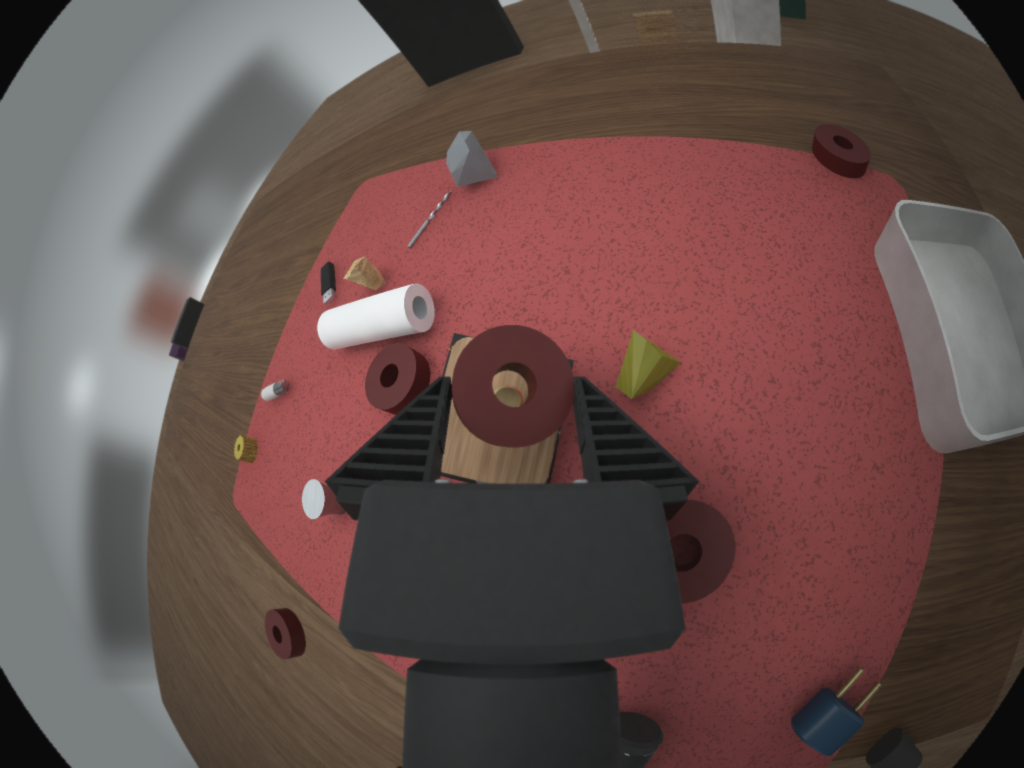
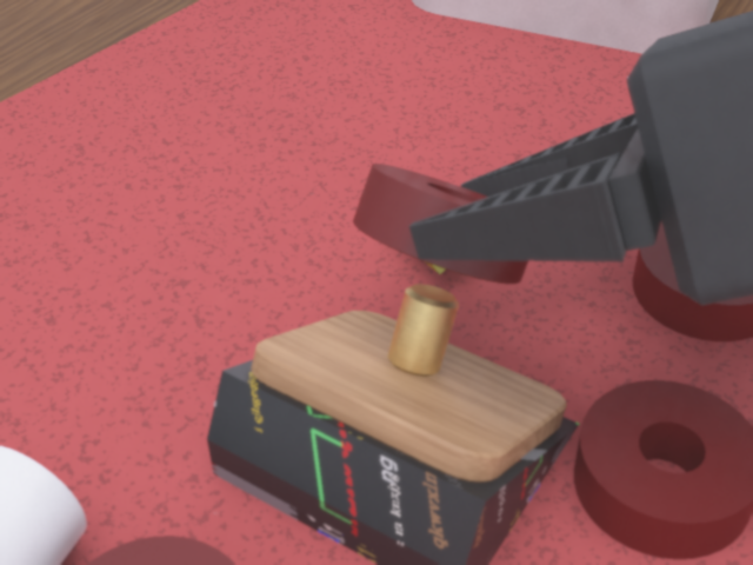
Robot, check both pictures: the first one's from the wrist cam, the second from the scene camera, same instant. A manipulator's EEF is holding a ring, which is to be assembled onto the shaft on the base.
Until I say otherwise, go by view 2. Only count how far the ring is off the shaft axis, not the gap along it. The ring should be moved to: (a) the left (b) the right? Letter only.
b
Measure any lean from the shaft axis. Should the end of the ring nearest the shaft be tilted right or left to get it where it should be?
right
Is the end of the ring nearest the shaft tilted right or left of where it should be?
left
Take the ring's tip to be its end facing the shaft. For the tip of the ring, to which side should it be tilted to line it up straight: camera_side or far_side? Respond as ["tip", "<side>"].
["tip", "far_side"]
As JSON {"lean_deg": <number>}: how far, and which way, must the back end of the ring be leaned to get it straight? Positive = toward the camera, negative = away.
{"lean_deg": 6}
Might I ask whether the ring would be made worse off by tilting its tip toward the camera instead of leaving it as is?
Yes
